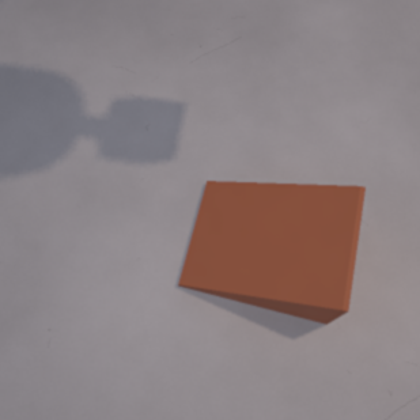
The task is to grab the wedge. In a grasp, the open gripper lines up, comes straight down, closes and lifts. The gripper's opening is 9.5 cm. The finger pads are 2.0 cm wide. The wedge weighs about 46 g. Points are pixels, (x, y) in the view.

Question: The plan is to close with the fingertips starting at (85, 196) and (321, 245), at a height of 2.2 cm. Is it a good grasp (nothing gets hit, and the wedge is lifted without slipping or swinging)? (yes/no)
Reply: no
